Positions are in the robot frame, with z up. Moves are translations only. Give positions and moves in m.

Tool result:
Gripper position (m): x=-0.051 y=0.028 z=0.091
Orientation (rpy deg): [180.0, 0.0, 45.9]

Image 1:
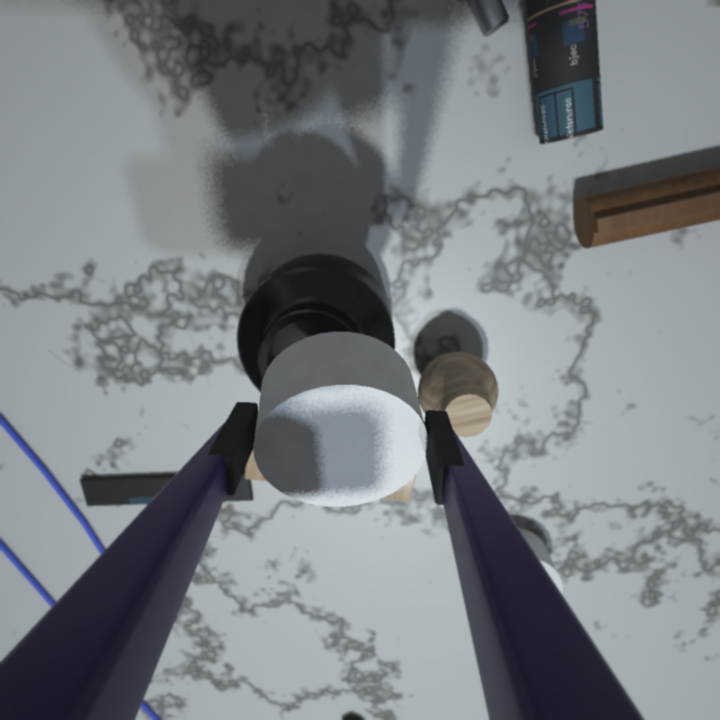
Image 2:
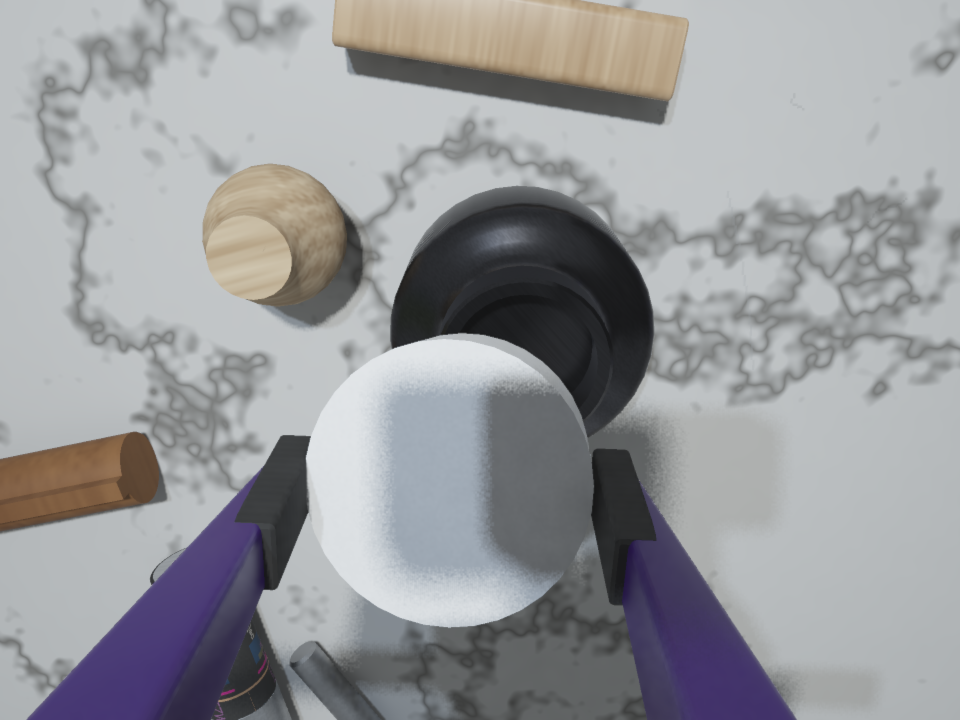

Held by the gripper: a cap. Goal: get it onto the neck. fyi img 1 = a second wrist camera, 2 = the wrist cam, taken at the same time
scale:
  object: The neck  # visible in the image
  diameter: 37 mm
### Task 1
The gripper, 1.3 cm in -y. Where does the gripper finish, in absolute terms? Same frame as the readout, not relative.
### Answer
x=-0.051 y=0.015 z=0.091
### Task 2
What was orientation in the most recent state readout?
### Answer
[180.0, 0.0, 45.9]
